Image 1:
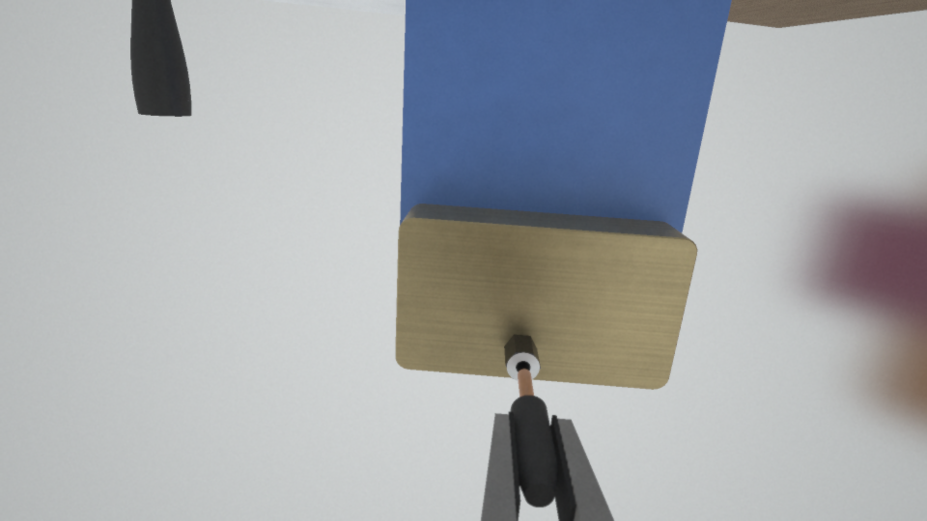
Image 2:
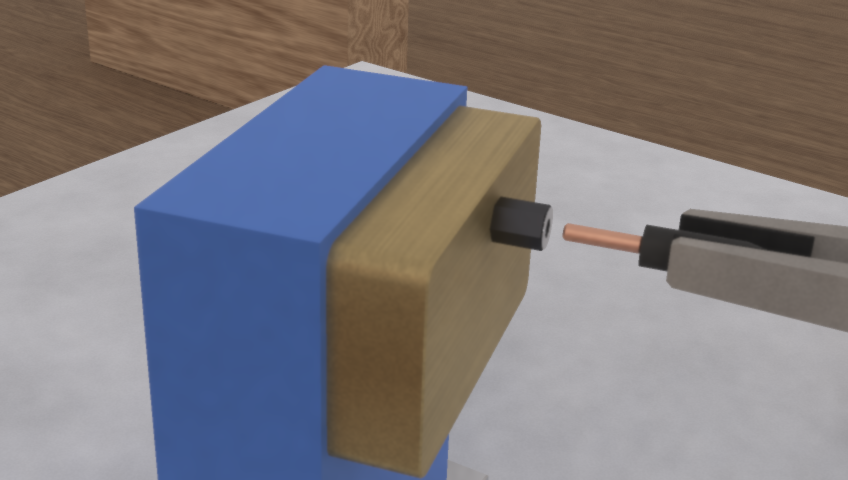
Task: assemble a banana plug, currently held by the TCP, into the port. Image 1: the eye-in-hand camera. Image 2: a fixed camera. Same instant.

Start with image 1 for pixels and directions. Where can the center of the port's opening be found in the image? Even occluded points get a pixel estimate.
[523, 367]
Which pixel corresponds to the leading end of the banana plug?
[524, 374]
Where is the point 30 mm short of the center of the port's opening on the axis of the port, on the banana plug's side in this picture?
[531, 430]
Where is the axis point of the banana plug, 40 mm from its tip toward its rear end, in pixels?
[536, 470]
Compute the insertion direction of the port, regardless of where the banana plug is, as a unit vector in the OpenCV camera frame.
[0.05, -0.31, 0.95]
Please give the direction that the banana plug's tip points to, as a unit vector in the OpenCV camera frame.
[0.05, -0.31, 0.95]
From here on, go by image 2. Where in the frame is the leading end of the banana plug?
[564, 231]
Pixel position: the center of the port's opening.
[547, 228]
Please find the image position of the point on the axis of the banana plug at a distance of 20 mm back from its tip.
[651, 247]
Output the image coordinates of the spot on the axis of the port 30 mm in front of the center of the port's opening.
[679, 252]
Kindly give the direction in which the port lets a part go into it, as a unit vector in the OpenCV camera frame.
[-0.94, -0.18, 0.28]
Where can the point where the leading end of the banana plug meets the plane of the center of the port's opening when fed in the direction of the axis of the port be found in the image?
[547, 228]
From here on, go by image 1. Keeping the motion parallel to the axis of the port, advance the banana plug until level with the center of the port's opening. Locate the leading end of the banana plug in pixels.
[523, 367]
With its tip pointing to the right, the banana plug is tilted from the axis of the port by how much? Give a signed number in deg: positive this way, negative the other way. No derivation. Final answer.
0
